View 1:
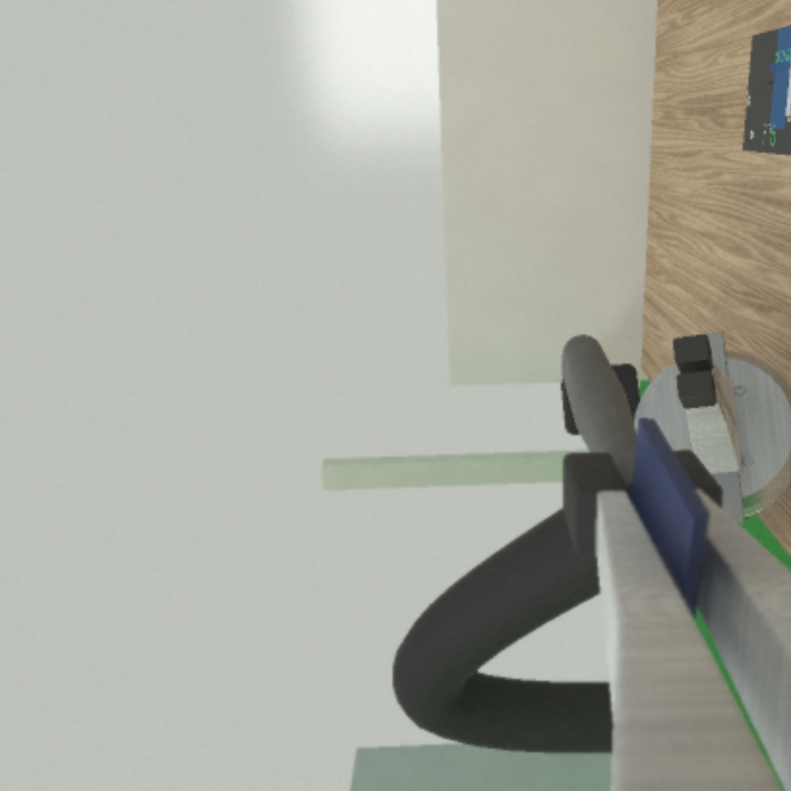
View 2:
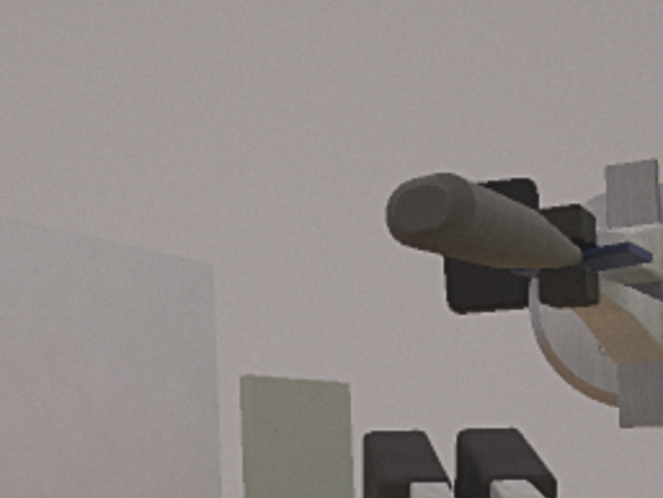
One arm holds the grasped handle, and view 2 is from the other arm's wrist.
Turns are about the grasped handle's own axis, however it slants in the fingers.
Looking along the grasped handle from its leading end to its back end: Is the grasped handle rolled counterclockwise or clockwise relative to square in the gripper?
Counterclockwise
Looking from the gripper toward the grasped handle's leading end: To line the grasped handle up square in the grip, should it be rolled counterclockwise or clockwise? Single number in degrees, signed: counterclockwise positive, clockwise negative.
4
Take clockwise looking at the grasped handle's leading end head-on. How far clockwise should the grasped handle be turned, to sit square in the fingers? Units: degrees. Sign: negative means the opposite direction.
4
